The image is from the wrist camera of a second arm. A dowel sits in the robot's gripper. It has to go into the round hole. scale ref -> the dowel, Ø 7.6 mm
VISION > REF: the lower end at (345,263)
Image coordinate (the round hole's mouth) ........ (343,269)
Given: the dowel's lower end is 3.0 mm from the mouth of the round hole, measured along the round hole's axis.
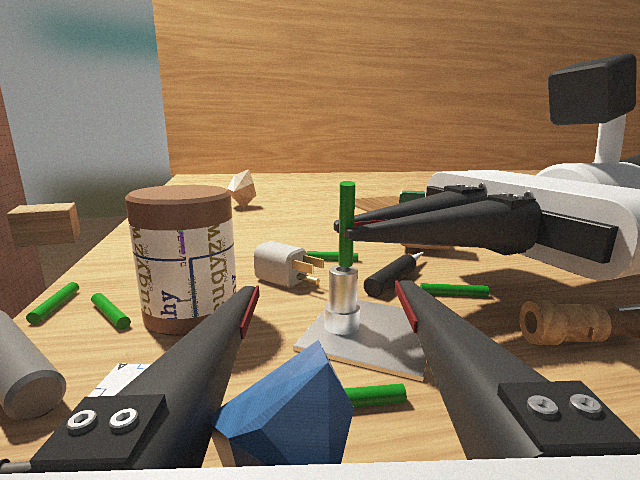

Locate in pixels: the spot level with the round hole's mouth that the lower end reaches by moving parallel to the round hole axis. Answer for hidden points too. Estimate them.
(345,269)
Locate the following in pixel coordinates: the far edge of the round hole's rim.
(343,266)
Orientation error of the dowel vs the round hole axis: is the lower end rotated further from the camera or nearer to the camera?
further
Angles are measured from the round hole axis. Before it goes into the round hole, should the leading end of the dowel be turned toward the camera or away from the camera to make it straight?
toward
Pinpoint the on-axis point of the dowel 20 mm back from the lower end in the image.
(346,229)
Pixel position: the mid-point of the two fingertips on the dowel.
(341,230)
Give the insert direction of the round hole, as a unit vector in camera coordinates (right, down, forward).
[-0.01, 0.95, 0.30]
